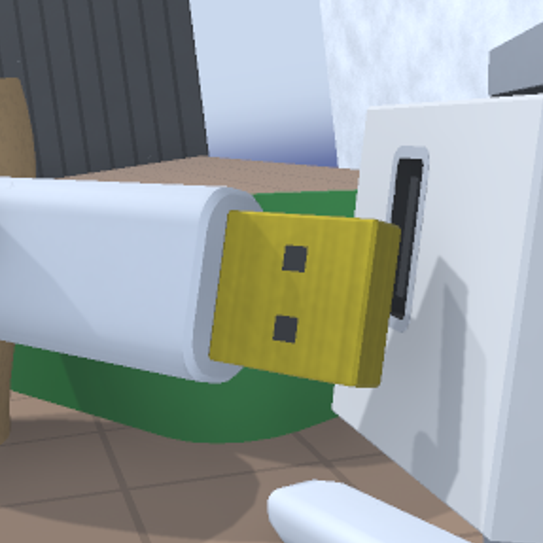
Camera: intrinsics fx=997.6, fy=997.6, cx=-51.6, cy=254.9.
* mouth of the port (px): (401, 237)
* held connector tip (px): (379, 305)
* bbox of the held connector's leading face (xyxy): [354, 218, 403, 388]
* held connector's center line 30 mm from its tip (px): (61, 265)
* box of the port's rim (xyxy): [379, 157, 424, 321]
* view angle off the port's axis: 68°
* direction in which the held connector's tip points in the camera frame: [0.68, 0.09, -0.73]
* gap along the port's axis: 4.2 mm
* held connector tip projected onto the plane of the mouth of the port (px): (437, 309)
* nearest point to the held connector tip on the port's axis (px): (348, 234)
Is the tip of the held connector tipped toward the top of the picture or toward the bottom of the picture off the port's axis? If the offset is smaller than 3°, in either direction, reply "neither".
neither
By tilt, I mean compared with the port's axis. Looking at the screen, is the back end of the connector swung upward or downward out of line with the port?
upward
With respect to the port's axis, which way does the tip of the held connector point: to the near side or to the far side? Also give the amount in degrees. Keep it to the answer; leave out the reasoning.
near side, 45°
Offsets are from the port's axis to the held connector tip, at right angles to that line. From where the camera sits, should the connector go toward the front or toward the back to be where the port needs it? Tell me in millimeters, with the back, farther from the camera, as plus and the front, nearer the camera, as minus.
+7.3 mm
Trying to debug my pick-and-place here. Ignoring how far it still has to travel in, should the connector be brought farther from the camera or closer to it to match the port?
Farther
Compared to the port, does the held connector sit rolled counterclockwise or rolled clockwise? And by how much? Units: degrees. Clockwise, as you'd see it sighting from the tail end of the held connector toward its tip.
counterclockwise, 9°
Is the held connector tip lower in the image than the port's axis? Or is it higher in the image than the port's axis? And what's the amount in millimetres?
lower, 5.2 mm
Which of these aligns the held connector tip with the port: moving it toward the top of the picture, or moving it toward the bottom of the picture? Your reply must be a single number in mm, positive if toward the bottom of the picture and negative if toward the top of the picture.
-5.2
